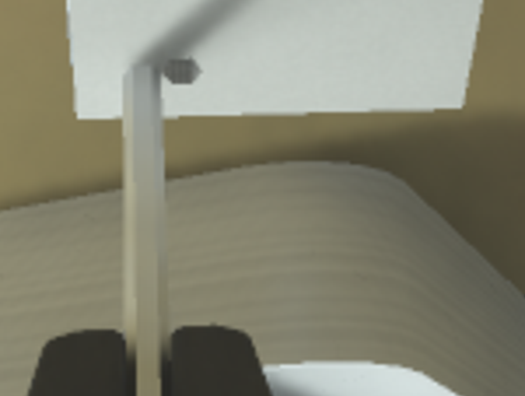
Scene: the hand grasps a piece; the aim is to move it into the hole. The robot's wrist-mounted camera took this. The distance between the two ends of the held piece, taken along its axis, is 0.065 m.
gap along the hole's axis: 0.1 mm
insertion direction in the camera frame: [-0.09, -0.70, 0.71]

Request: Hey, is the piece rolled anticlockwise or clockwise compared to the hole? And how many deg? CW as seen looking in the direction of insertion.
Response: Unclear from this view: probably between 9.0° clockwise and 22.0° anticlockwise. A closer look or another angle would help.

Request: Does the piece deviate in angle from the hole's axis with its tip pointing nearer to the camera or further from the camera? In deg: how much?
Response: 0.0°
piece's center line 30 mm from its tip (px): (147, 314)
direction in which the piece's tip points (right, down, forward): [-0.09, -0.70, 0.71]
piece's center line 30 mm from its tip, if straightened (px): (147, 314)
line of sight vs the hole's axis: 45.9°
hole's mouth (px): (182, 71)
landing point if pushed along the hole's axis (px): (141, 73)
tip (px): (141, 74)
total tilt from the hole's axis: 0.0°
